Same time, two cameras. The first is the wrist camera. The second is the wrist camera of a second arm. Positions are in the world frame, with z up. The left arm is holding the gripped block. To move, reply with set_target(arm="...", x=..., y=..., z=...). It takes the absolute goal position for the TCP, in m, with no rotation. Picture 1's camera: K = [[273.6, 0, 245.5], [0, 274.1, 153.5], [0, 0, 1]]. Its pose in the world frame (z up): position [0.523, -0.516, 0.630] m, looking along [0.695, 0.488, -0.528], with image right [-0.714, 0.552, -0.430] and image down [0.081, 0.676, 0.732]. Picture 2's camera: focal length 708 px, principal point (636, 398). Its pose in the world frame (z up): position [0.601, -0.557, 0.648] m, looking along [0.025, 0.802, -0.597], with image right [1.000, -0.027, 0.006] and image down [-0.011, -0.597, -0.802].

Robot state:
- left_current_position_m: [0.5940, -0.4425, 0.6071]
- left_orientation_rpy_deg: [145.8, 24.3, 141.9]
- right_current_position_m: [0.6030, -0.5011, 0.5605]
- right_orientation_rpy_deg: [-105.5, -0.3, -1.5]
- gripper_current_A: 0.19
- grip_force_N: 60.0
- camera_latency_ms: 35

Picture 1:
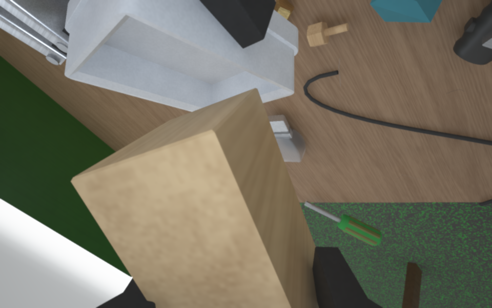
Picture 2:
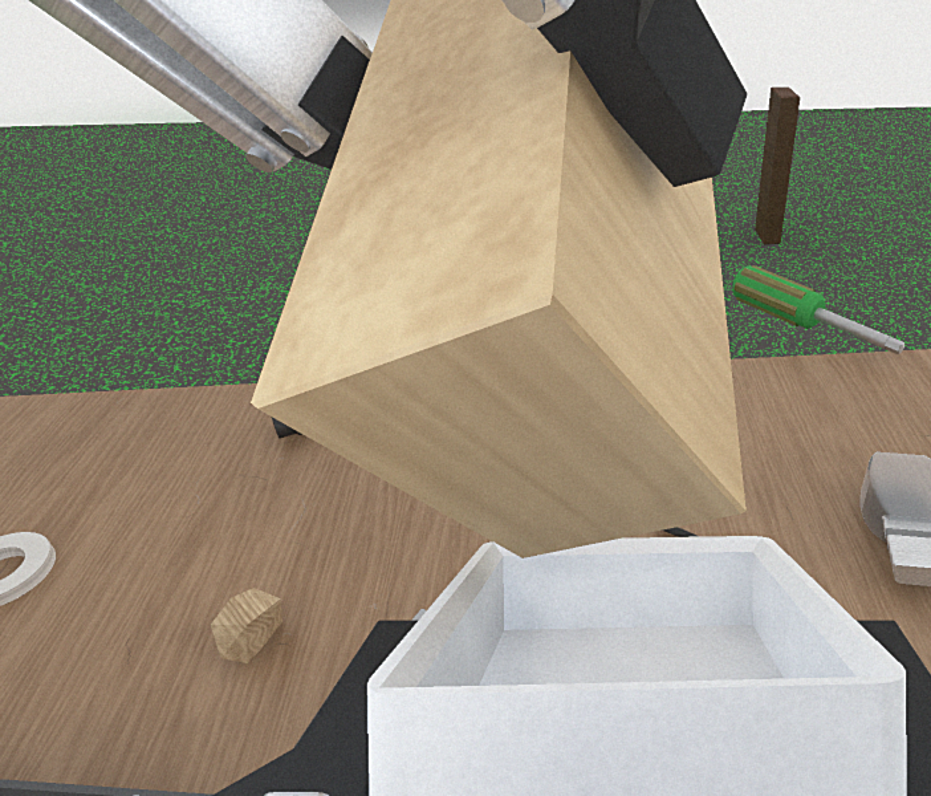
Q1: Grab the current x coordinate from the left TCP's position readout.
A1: 0.5940 m
